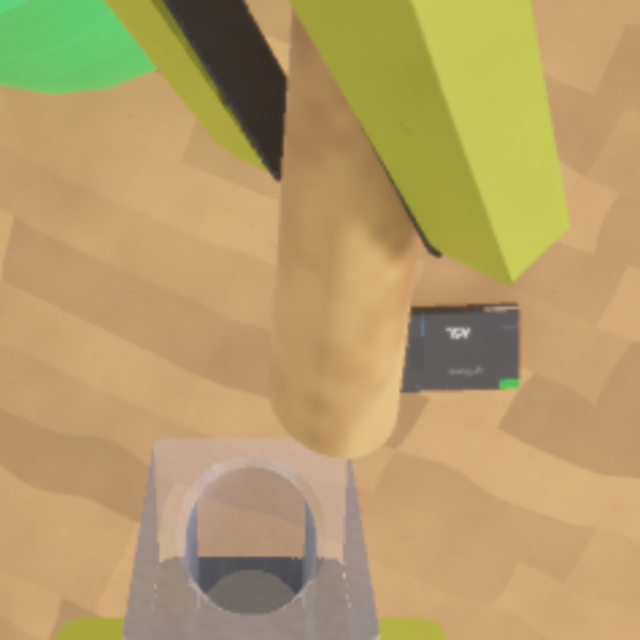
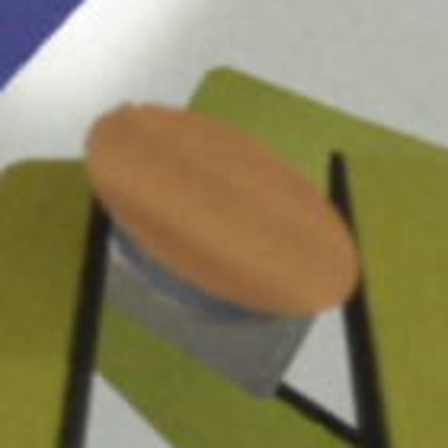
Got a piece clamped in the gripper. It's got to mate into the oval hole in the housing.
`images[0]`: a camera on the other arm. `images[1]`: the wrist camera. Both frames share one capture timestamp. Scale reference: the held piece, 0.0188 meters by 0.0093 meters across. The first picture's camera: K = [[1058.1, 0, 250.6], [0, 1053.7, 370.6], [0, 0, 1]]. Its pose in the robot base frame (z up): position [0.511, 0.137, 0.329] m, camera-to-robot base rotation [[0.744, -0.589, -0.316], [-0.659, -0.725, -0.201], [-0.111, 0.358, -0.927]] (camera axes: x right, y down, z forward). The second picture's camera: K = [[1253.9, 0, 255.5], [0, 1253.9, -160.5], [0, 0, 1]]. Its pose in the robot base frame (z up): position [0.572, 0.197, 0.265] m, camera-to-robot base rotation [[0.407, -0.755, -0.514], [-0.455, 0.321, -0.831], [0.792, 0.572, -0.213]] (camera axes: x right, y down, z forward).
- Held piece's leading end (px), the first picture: [331, 392]
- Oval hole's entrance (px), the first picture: [251, 525]
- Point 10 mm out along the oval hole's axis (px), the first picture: [251, 413]
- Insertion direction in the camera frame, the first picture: [0.00, 0.89, 0.45]
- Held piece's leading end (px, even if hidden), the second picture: [220, 197]
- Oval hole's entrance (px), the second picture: [193, 246]
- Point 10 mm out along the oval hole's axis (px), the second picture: [189, 258]
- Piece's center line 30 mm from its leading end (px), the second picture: [219, 205]
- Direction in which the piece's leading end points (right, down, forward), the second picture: [-0.03, 0.26, 0.97]
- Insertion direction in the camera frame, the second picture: [-0.01, 0.21, 0.98]
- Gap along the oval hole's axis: 12 mm
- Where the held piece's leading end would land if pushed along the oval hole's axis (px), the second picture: [222, 190]
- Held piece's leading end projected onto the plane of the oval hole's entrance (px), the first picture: [326, 523]

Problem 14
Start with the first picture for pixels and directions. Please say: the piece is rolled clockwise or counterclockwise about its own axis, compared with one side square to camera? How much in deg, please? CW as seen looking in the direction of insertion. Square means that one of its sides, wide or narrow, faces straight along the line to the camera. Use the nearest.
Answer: Counterclockwise, 7 degrees

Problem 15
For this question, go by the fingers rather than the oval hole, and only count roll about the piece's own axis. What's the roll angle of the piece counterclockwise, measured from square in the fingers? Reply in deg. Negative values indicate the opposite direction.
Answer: -31

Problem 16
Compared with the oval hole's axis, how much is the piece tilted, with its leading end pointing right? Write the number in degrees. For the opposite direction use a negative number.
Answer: -3

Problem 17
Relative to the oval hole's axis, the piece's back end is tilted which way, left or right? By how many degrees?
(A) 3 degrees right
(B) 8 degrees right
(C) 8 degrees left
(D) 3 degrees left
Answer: A

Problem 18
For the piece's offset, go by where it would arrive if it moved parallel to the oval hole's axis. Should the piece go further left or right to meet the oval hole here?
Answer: left

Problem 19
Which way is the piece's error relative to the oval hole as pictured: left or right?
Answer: Right

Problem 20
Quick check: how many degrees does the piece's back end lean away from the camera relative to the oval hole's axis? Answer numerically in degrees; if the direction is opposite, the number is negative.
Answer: 1
